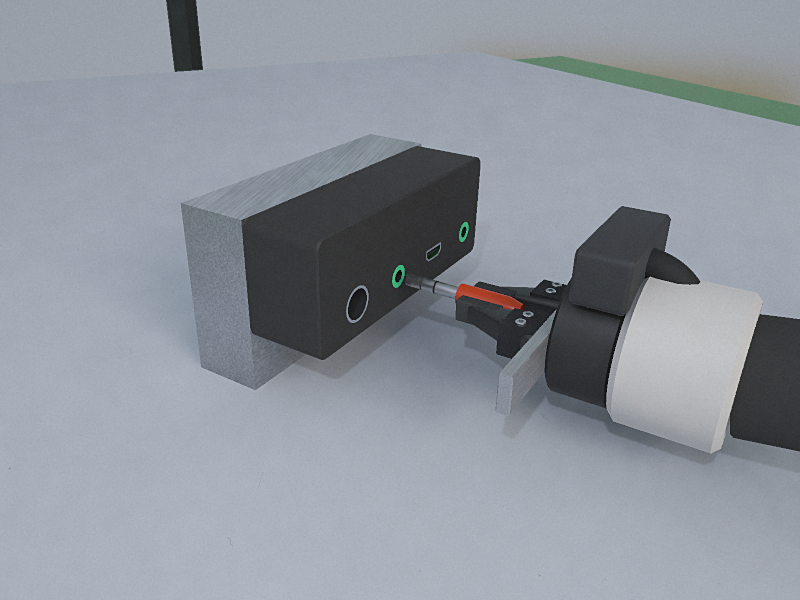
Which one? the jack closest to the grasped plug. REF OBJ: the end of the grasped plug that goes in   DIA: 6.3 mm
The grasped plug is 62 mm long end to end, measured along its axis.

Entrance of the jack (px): x=398, y=276
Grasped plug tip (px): x=406, y=278
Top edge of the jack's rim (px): x=400, y=270
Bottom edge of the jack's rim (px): x=396, y=282
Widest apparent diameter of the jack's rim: 13 px
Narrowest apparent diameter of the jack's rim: 6 px
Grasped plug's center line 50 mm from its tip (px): x=498, y=305
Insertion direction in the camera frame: [-0.85, -0.26, 0.45]
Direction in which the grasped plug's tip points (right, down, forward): [-0.85, -0.26, 0.45]
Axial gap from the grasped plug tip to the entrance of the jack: 5 mm
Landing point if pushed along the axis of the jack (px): x=398, y=276
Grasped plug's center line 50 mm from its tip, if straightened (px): x=497, y=305
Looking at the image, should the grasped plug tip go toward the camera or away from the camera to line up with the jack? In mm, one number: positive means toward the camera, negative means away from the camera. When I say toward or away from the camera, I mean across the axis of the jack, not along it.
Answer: 0
